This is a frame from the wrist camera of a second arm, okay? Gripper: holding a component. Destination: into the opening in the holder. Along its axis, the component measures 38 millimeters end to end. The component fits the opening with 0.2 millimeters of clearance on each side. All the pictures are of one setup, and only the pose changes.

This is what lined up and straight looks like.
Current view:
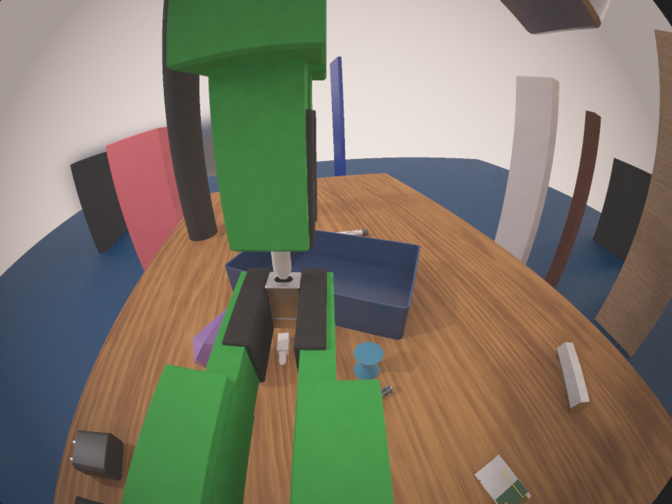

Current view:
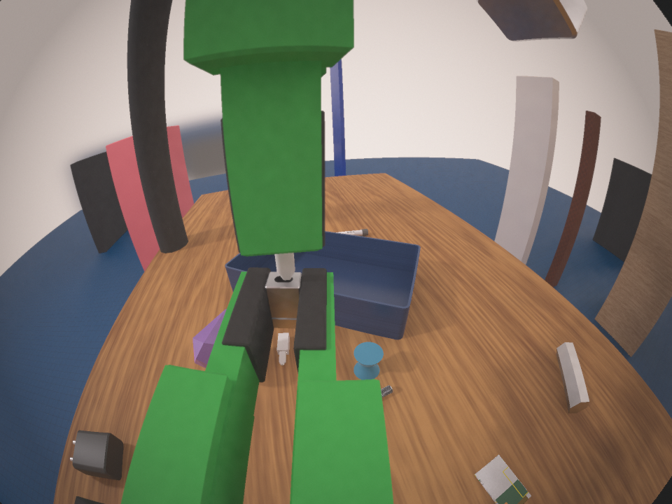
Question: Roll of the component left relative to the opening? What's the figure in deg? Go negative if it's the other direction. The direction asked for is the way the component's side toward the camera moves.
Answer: -5
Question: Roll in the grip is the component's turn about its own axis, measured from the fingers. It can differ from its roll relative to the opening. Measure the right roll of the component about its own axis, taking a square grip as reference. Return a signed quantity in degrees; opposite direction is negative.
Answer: -4
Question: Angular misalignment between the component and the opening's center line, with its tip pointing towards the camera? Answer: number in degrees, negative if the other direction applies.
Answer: -1
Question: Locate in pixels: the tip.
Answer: (286, 278)
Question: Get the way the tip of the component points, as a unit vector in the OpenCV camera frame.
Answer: [0.00, 0.85, 0.52]

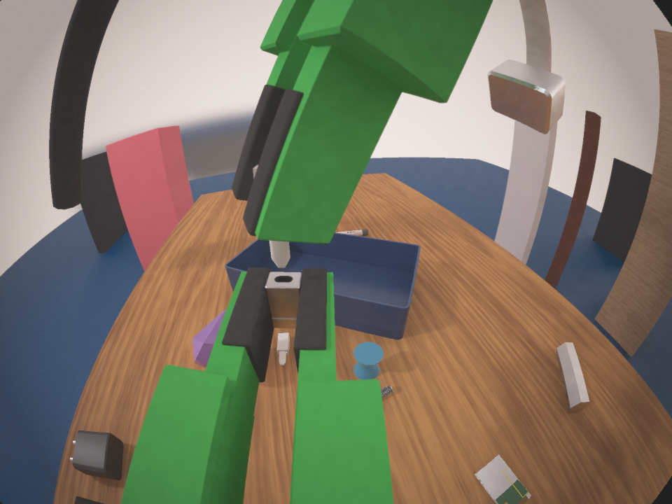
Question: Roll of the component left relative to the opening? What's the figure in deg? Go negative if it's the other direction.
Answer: 0
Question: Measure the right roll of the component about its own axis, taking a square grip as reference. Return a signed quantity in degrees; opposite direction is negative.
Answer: -27
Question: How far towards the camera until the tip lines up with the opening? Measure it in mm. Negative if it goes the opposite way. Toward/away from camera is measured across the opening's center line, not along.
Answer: 0
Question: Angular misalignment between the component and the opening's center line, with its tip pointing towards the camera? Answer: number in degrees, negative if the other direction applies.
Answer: 0
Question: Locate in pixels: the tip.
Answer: (281, 266)
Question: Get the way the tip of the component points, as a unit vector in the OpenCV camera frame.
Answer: [0.00, 0.86, 0.51]

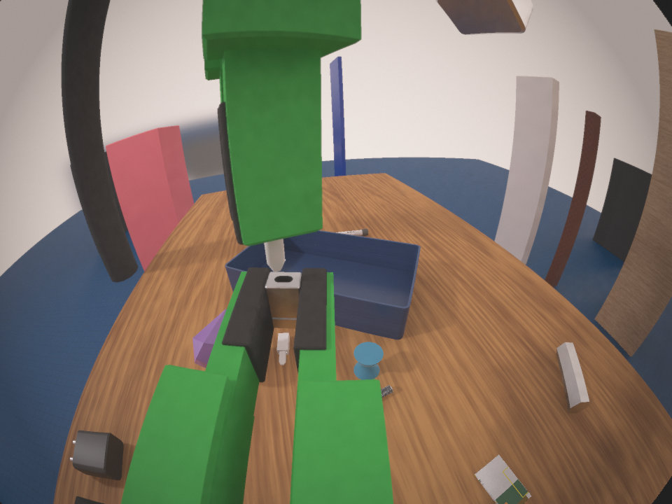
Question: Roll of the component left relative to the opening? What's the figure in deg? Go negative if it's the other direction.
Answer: -25
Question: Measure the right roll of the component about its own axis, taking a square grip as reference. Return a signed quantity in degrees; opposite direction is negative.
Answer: 0
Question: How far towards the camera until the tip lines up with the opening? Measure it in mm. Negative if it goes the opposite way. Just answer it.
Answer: 1
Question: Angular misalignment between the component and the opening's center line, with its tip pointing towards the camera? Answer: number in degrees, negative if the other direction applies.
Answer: 0
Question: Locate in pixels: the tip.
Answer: (277, 270)
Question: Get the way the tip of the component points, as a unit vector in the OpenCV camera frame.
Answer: [0.00, 0.86, 0.51]
